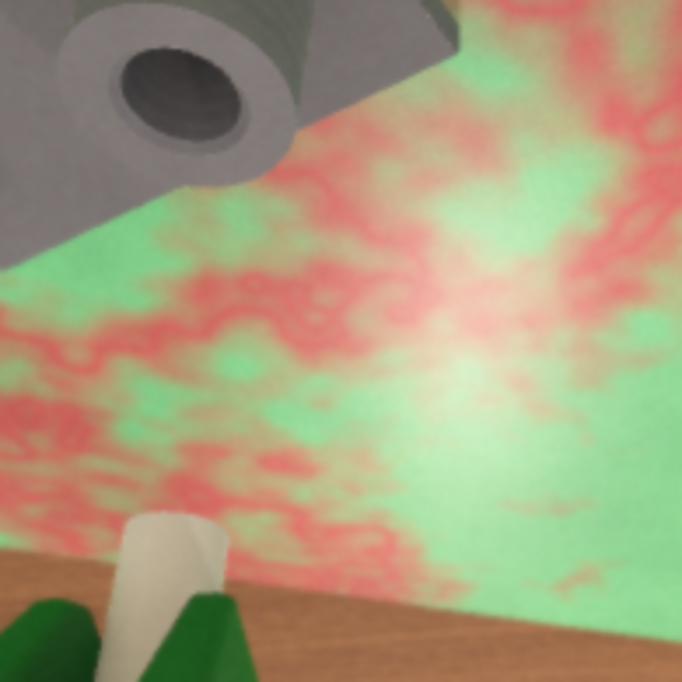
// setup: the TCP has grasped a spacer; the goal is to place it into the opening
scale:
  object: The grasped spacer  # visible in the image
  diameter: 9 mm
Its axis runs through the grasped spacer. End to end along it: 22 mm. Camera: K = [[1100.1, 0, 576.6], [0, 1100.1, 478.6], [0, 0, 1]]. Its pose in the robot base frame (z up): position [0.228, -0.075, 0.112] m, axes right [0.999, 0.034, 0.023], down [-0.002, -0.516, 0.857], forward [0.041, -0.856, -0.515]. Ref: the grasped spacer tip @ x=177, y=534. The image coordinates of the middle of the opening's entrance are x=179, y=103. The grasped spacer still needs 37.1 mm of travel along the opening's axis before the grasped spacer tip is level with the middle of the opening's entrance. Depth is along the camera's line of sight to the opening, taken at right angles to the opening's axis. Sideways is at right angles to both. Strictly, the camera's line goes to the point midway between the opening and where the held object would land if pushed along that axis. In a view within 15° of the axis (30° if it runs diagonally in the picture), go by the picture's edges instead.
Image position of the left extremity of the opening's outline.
x=118, y=84

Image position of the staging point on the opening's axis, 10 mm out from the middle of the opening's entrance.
x=161, y=178

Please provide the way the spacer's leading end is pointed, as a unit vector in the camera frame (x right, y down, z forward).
[-0.02, -0.87, 0.48]

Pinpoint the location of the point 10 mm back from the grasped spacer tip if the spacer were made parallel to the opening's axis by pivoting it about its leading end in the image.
x=158, y=636

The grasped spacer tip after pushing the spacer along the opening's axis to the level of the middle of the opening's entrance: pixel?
x=234, y=231

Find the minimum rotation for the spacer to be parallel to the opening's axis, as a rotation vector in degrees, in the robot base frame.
[-2, 0, 0]

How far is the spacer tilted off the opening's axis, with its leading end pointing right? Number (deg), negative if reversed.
-1

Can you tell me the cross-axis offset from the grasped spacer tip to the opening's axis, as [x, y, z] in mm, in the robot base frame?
[-1.1, 17.1, 0.0]

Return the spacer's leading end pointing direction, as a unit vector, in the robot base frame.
[0.00, 0.04, -1.00]

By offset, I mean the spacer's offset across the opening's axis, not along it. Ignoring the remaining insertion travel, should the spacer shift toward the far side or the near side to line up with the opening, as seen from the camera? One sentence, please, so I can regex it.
It should shift toward the near side.

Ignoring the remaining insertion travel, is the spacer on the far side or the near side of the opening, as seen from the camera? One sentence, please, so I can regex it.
It is on the far side.

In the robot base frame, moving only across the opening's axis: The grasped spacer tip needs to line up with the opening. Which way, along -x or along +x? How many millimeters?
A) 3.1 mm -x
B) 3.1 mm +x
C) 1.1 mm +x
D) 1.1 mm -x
D
